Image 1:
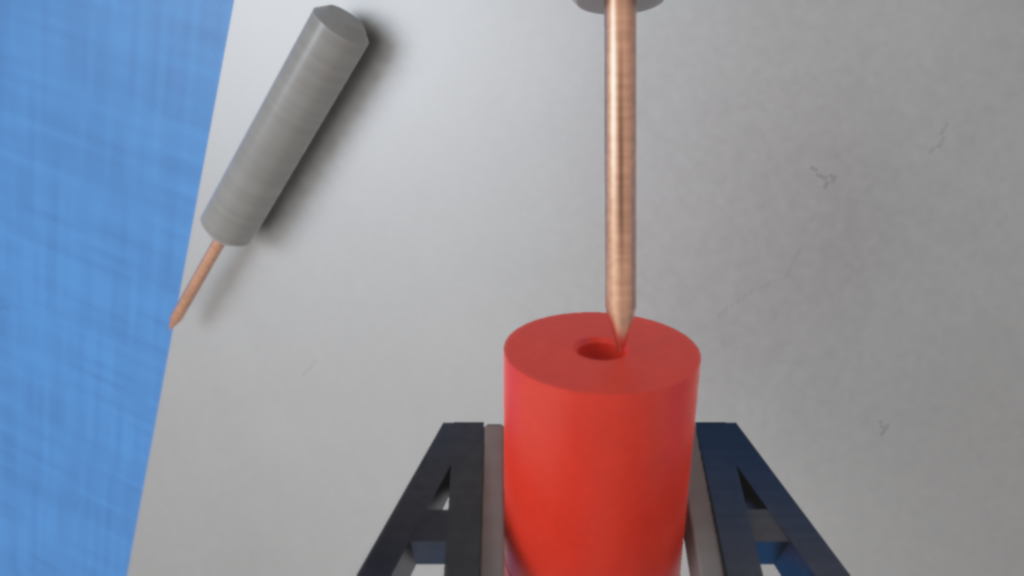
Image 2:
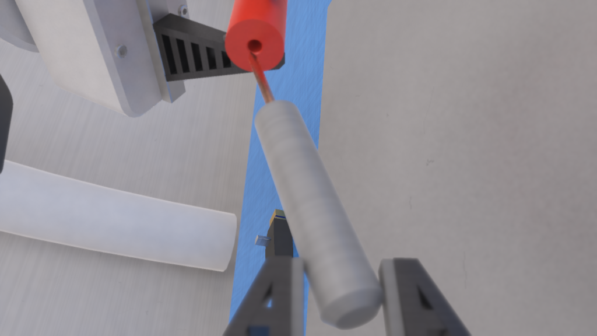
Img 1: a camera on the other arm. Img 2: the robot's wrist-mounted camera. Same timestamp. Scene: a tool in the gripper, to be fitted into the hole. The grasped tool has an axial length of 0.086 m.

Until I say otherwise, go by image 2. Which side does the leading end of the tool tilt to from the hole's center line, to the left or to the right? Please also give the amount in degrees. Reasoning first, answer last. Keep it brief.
Leading end at x=250, y=51
50 mm back along its center line: x=296, y=168
If it were straight, that would be at x=229, y=175
The difference has a component of 65.0 px to the right
At about 4.57 px/mm, that's 65.0 / 4.57 = 14.2 mm
Its tail end leans asin(14.2 / 50) = 16° that way, so its leading end points to the left
=> 16° left
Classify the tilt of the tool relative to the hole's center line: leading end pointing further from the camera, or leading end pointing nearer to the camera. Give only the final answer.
further
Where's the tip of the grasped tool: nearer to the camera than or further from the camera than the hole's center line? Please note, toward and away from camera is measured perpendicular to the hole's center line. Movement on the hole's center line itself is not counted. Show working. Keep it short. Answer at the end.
Image 2: leading end at x=250, y=51, hole at x=254, y=46
Image 1: leading end at x=620, y=352, hole at x=601, y=348
Let g be the gap along the axis, d the offset away from image 2's camera, and s the offset to the right in image 2
s ≈ -1.1 mm
In image 2 it looks 1.7 mm out along the axis: 0.52 g + 0.85 d + 0.01 s = 1.7
In image 1 it looks -0.3 mm out along the axis: 0.91 g - 0.03 d + 0.41 s = -0.3
Solving: g = 0.2 mm, d = 1.9 mm
=> further
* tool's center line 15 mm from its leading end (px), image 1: x=620, y=181
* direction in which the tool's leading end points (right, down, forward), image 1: [0.01, 1.00, 0.05]
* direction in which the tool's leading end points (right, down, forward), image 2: [-0.28, -0.69, 0.67]
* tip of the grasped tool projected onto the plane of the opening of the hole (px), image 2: x=250, y=51
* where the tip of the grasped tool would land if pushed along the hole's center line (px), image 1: x=620, y=354
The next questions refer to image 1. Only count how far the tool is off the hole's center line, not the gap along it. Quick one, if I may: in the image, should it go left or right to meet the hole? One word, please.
left
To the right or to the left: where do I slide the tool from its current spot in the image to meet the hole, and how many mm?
To the left, 1.8 mm
